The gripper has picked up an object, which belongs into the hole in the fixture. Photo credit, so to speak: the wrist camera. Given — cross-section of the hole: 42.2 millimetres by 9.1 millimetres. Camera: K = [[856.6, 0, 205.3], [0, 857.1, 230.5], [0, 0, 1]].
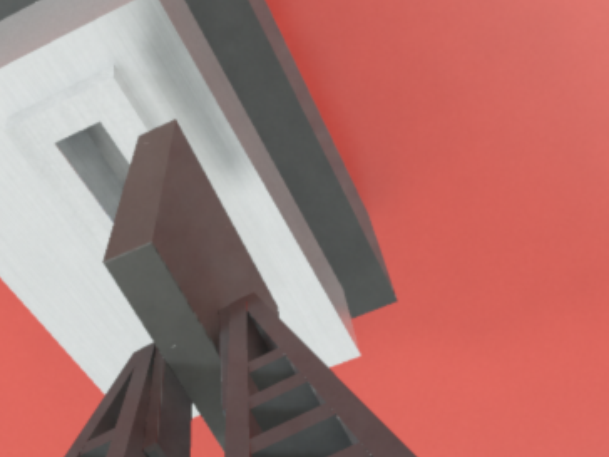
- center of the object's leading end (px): [212, 225]
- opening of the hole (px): [137, 217]
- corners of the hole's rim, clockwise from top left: [55, 143], [100, 122], [208, 281], [168, 298]
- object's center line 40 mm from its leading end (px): [201, 371]
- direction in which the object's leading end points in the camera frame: [0.04, -0.48, 0.88]
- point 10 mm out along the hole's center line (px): [136, 251]
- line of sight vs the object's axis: 28.4°

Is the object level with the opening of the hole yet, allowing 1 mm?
no
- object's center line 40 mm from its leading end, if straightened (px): [230, 408]
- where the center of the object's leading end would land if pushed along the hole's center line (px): [207, 182]

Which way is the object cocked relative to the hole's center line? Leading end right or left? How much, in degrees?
right, 5.3°

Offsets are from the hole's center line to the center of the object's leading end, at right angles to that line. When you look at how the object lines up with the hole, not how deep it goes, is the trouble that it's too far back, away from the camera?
No

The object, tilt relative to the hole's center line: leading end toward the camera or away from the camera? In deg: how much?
away, 9.8°

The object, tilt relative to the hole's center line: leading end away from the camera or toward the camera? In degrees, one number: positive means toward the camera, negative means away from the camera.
-9.8
